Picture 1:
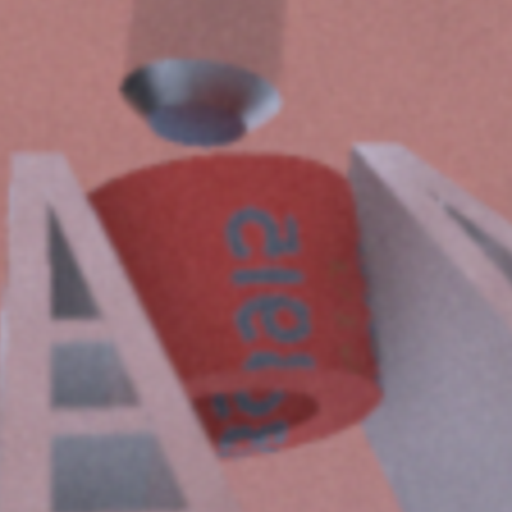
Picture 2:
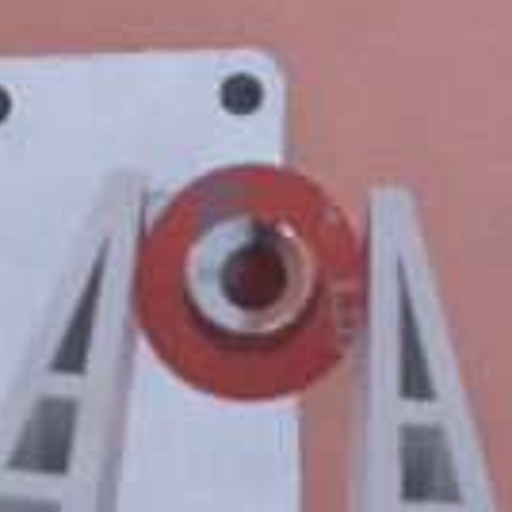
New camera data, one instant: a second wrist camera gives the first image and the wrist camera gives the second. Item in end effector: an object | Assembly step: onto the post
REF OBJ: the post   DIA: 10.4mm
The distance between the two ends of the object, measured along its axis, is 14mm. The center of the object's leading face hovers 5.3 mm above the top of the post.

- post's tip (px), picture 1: [196, 125]
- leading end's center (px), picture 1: [205, 212]
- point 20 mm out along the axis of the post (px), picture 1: [160, 424]
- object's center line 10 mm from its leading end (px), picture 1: [222, 362]
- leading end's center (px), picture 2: [251, 269]
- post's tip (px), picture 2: [253, 277]
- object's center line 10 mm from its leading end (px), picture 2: [250, 282]
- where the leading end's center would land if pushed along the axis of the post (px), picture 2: [239, 263]
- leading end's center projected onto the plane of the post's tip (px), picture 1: [213, 137]
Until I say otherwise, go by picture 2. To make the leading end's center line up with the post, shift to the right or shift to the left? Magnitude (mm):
right, 1 mm
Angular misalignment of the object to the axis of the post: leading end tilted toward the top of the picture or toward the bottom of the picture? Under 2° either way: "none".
none
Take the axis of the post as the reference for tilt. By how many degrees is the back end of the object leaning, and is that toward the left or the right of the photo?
13°, toward the left.
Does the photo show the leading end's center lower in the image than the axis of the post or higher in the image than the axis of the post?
higher
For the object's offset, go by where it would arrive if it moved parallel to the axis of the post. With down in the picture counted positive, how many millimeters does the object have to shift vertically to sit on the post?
1 mm
